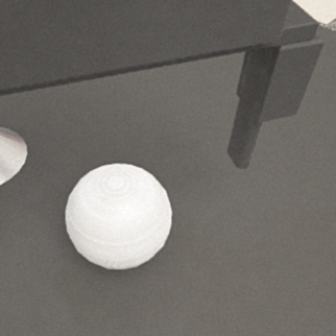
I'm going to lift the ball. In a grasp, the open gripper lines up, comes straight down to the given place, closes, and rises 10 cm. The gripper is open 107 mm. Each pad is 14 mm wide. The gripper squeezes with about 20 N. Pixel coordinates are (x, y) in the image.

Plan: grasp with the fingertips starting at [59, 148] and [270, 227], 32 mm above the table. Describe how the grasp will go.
It slips out as the fingers close.
